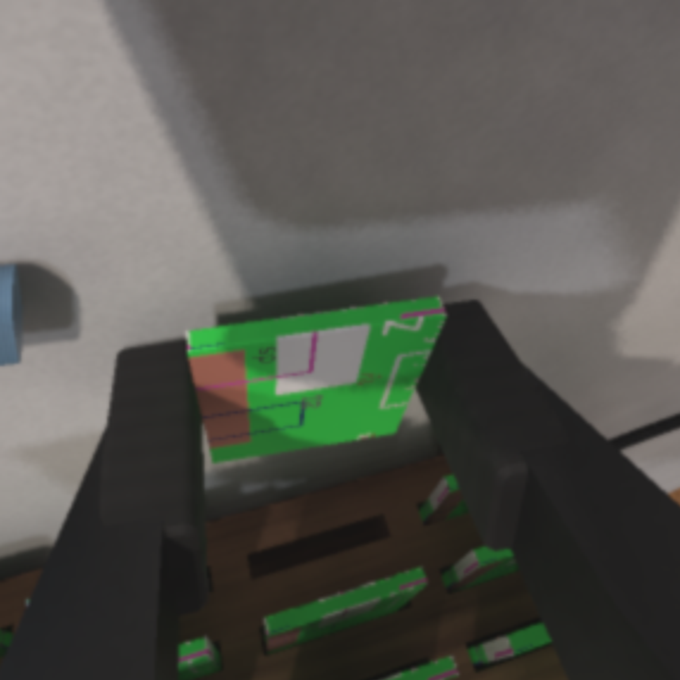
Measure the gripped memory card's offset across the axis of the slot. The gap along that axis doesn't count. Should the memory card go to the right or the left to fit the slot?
It should go to the right.
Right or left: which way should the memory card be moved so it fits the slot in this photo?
right
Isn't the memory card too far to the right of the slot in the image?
No
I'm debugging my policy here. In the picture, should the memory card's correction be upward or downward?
Downward
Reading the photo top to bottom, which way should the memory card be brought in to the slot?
Toward the bottom
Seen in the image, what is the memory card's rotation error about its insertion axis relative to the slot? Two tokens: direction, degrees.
clockwise 5
